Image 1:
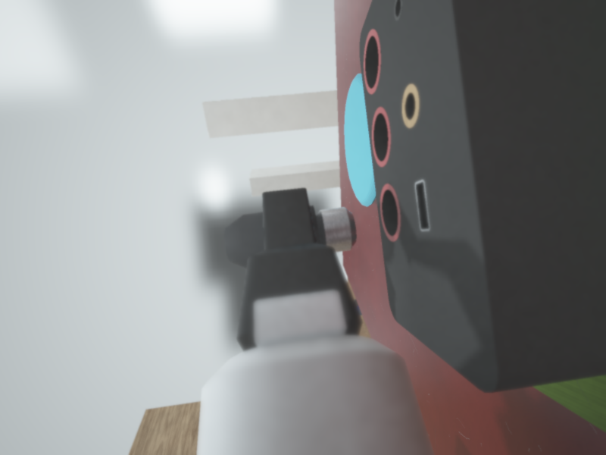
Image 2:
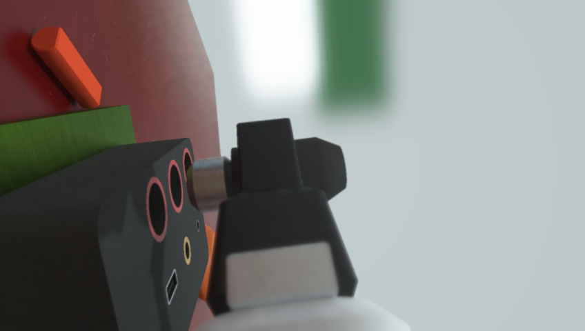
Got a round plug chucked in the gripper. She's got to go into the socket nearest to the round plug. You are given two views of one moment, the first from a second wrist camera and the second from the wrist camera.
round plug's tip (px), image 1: (352, 227)
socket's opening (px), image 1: (389, 212)
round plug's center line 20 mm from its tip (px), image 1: (300, 234)
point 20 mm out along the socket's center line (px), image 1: (334, 219)
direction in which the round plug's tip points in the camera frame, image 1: [0.99, -0.13, 0.04]
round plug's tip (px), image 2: (191, 187)
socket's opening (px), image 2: (157, 209)
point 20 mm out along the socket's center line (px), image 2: (220, 201)
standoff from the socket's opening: 12.5 mm
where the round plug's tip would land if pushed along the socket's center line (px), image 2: (150, 192)
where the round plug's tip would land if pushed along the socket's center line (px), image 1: (385, 224)
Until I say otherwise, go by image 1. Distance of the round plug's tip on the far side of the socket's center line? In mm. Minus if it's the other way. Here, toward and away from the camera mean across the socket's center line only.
6.7
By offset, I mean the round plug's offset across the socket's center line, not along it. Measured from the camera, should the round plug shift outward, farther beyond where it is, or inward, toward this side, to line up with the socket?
Inward
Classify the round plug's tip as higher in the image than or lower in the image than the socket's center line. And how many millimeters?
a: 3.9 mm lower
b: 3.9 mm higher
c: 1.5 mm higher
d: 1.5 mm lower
a
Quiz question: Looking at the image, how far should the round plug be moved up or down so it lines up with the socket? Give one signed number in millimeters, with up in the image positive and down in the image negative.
+3.9 mm
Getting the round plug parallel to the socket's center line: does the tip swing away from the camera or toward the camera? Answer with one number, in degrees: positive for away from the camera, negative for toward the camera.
1.3
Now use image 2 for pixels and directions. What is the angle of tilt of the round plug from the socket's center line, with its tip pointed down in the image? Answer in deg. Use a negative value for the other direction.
0.9
